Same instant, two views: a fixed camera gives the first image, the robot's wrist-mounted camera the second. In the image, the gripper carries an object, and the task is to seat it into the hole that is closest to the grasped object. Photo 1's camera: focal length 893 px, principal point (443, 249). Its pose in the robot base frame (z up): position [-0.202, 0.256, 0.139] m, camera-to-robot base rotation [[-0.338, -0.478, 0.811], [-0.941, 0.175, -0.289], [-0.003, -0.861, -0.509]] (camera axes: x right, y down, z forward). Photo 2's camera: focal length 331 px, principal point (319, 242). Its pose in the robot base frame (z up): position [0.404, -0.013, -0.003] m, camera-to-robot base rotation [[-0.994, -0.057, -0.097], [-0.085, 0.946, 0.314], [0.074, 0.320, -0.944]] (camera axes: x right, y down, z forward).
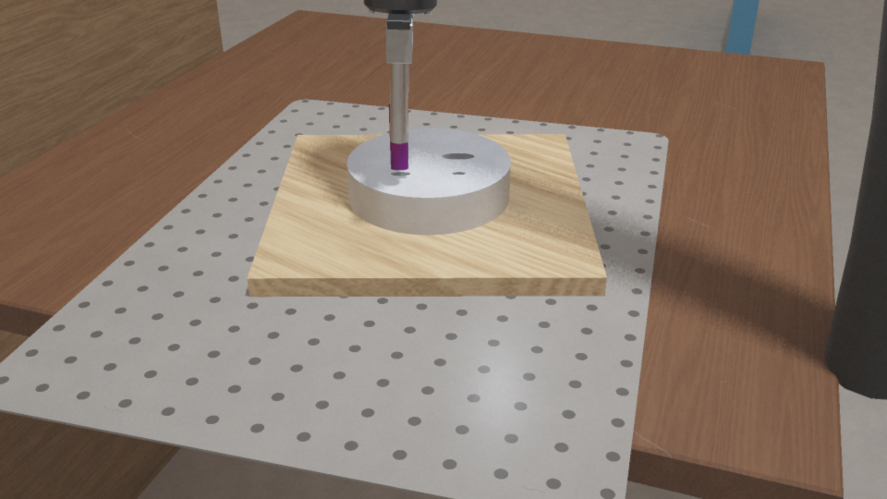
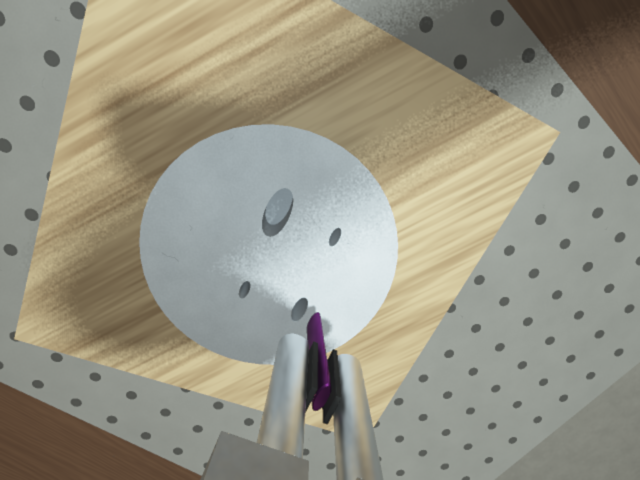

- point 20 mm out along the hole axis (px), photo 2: (300, 330)

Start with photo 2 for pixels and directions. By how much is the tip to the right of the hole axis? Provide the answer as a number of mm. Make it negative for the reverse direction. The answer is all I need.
7.0
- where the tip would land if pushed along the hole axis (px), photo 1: (400, 178)
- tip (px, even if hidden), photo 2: (313, 322)

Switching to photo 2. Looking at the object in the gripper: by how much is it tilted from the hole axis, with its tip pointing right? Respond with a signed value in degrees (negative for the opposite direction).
0
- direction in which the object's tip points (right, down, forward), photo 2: [-0.08, -0.32, 0.94]
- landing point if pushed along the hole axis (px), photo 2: (312, 314)
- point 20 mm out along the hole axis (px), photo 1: (399, 149)

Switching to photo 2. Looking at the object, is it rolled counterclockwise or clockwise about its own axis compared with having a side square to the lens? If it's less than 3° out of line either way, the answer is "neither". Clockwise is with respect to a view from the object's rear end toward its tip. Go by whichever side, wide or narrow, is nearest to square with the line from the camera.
clockwise

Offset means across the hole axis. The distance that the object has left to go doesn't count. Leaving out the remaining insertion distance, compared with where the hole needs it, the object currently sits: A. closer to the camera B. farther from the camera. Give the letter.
B

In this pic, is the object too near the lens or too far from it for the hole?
Too far
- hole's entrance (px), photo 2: (299, 309)
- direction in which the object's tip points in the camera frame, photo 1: [0.00, 0.86, 0.51]
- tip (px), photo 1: (399, 169)
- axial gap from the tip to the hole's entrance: 7.4 mm
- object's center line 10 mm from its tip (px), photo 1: (399, 157)
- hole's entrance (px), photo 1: (400, 173)
